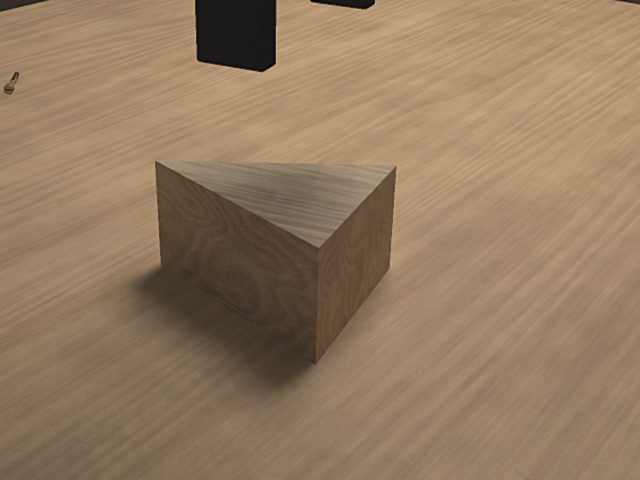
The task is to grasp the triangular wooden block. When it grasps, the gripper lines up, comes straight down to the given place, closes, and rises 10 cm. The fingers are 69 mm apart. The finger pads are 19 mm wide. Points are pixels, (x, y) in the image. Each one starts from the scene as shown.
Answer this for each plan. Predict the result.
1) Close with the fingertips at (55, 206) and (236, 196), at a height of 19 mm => The fingers miss it, and close on air.
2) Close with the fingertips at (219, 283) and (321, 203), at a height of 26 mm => A finger hits the triangular wooden block on the way in.
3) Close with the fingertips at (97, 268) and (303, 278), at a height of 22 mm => A finger hits the triangular wooden block on the way in.
